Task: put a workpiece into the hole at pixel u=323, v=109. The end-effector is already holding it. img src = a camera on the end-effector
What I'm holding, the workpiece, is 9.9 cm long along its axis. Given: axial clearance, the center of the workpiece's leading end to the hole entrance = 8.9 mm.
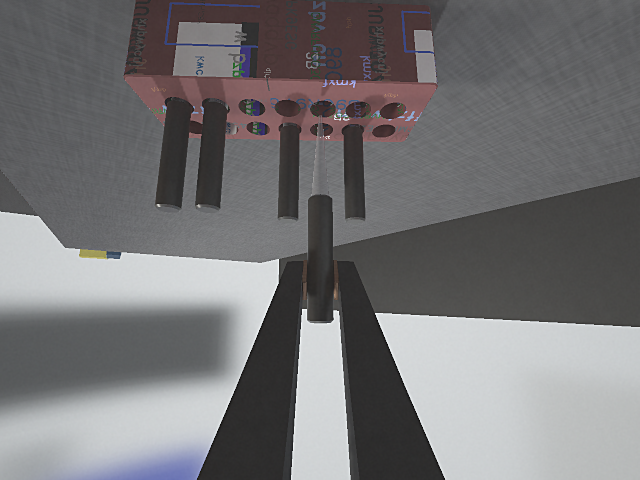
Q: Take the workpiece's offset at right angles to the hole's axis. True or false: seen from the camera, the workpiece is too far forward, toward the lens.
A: True
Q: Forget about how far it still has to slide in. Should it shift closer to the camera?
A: No
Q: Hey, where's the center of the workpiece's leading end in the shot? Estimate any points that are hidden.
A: (320, 116)
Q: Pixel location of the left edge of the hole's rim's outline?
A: (310, 109)
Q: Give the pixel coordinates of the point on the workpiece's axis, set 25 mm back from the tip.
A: (320, 162)
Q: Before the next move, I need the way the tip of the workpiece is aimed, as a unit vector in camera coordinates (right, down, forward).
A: [0.00, -0.98, 0.20]
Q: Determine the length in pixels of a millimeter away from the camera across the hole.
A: 1.2
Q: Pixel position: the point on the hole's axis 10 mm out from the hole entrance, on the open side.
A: (323, 126)
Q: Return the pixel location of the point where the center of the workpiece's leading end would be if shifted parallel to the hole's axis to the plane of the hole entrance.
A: (320, 100)
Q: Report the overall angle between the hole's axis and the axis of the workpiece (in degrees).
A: 0
